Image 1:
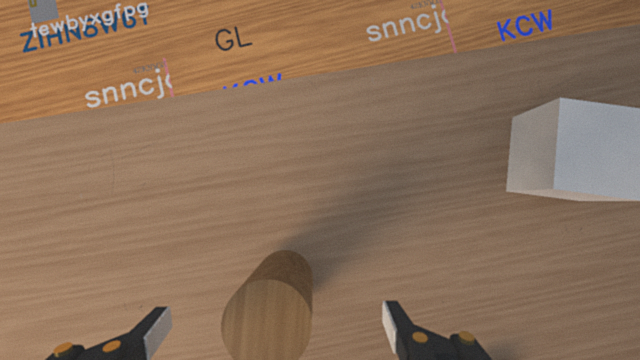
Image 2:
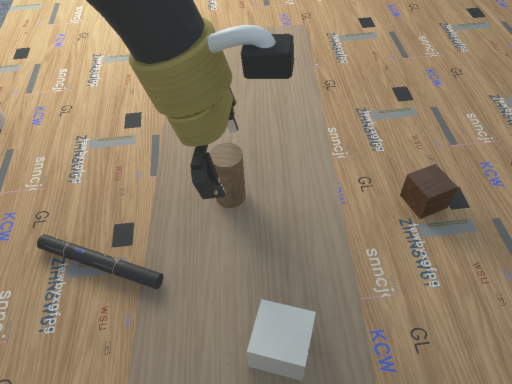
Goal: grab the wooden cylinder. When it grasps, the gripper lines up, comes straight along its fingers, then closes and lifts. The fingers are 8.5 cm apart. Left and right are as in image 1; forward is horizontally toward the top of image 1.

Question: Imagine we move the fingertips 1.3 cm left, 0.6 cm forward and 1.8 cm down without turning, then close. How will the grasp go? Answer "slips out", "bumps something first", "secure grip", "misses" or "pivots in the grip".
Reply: secure grip

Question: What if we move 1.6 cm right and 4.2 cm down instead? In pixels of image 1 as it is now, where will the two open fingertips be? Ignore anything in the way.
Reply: (239, 286) and (394, 282)

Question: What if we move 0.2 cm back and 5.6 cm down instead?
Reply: (217, 283) and (361, 279)

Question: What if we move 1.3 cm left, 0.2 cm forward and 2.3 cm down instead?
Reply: (168, 294) and (345, 289)

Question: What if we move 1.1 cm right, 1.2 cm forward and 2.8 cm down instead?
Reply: (220, 269) and (390, 265)
